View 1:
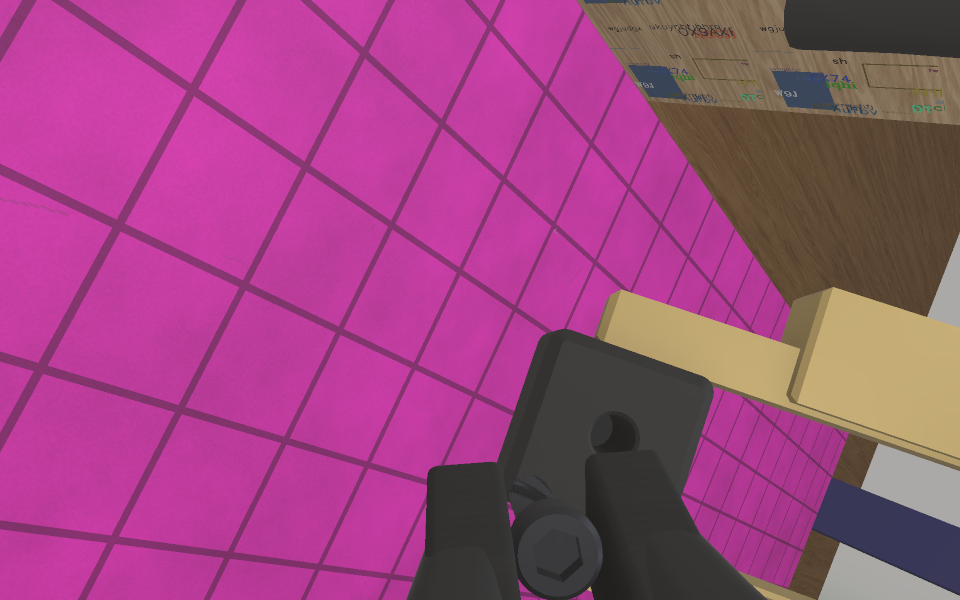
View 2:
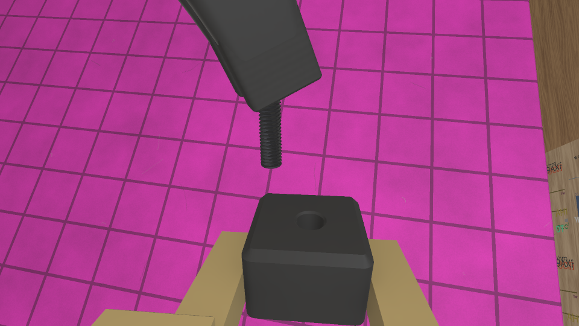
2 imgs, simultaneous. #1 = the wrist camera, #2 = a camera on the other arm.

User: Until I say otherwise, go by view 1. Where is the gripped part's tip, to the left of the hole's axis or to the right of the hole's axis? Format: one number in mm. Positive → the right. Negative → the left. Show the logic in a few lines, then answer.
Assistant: Tip at (529, 495), hole at (613, 437)
Gap along the axis ≈ 10.1 mm
Pushed straight in, it lands at (523, 483)
Its miss has a component of 90.5 px to the left
Scale that way ≈ 6.31 px/mm
Offset = 90.5 / 6.31 = 14.3 mm
Final answer: -14.3
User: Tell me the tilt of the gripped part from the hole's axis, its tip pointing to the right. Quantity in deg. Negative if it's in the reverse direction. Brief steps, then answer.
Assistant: Tip at (529, 495)
30 mm back along its center line: (555, 549)
If it were straight, that would be at (555, 549)
The difference has a component of 0.2 px to the left
At about 9.68 px/mm, that's 0.2 / 9.68 = 0.0 mm
Its tail end leans asin(0.0 / 30) = 0° that way
Final answer: 0
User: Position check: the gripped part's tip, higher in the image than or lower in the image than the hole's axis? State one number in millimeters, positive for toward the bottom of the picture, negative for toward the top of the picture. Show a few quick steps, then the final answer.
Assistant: Tip at (529, 495), hole at (613, 437)
Gap along the axis ≈ 10.1 mm
Pushed straight in, it lands at (523, 483)
Its miss has a component of 45.2 px toward the bottom of the picture
Scale that way ≈ 6.42 px/mm
Offset = 45.2 / 6.42 = 7.0 mm
Final answer: 7.0
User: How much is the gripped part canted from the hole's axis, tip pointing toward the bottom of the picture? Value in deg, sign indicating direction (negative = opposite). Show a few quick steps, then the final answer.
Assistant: Tip at (529, 495)
30 mm back along its center line: (555, 549)
If it were straight, that would be at (555, 549)
The difference has a component of 0.1 px toward the bottom of the picture
At about 9.93 px/mm, that's 0.1 / 9.93 = 0.0 mm
Its tail end leans asin(0.0 / 30) = 0° that way
Final answer: 0
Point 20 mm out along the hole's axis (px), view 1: (644, 454)
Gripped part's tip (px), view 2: (271, 164)
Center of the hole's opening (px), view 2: (310, 219)
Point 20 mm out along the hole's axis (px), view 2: (313, 146)
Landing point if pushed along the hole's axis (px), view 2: (272, 195)
